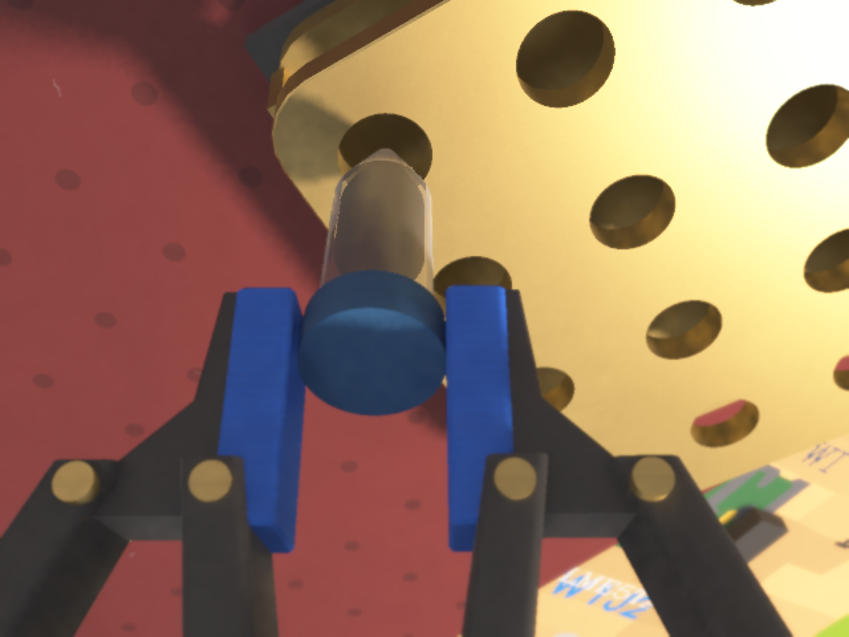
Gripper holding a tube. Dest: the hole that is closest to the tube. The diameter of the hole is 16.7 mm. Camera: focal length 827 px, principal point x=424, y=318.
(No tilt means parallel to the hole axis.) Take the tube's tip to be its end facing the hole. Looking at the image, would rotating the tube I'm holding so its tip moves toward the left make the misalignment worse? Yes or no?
No
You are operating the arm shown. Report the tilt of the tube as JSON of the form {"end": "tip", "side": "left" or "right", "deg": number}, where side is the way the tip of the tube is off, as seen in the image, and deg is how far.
{"end": "tip", "side": "right", "deg": 5.4}
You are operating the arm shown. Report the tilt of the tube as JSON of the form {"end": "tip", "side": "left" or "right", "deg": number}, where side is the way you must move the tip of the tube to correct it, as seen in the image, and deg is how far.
{"end": "tip", "side": "left", "deg": 5.4}
